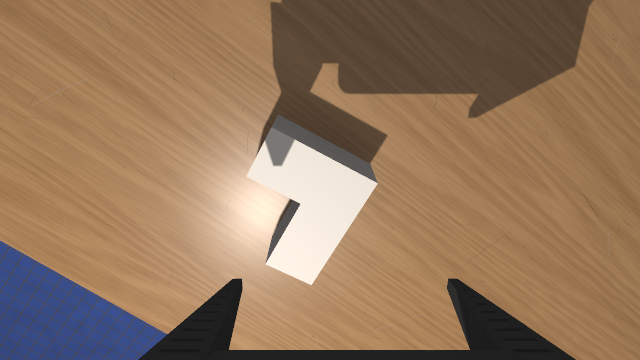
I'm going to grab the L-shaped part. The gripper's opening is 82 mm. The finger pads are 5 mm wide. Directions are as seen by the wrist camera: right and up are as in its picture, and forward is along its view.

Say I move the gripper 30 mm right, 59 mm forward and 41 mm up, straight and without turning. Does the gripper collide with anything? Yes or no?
Yes
